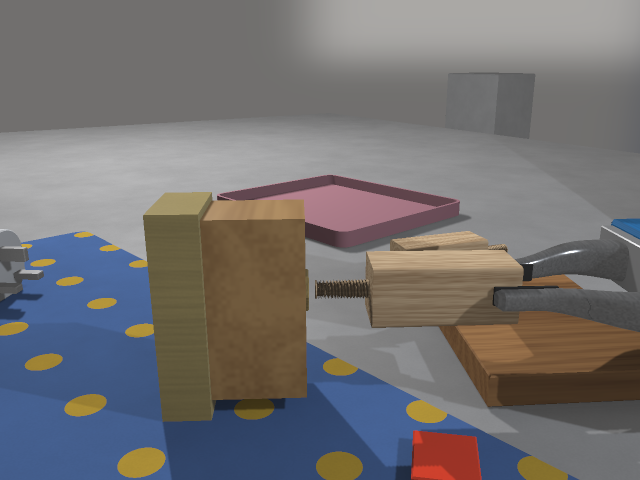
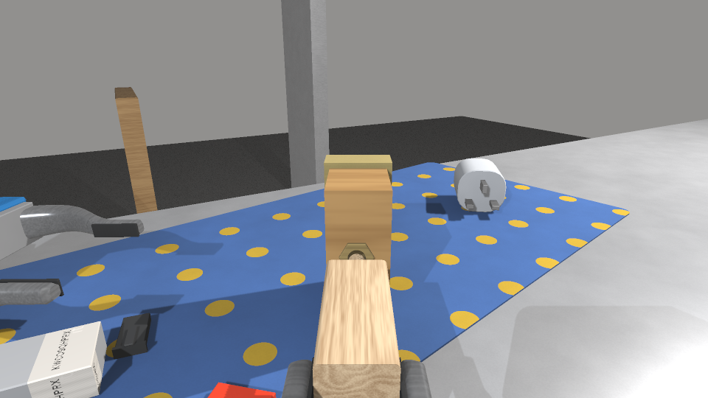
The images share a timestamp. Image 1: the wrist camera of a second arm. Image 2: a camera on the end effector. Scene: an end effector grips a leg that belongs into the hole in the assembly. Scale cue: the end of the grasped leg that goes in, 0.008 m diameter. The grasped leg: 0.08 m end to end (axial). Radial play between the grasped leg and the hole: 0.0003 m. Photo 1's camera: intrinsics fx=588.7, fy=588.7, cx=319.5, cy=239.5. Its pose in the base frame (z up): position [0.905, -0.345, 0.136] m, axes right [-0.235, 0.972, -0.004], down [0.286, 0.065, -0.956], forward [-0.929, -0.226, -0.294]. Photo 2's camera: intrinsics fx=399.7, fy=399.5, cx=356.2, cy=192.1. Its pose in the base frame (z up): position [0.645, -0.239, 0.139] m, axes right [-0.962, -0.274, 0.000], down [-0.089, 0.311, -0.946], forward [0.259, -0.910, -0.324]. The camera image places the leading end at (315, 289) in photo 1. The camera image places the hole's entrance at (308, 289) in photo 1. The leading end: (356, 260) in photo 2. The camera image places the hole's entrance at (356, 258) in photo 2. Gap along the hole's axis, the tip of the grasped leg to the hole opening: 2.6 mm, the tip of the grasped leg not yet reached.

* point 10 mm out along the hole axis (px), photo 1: (333, 289)
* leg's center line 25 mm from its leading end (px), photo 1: (376, 288)
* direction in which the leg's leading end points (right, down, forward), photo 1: [-1.00, 0.02, -0.04]
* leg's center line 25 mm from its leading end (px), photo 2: (356, 290)
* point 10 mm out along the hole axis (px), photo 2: (356, 268)
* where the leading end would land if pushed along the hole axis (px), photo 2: (356, 258)
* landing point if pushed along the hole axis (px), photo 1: (308, 289)
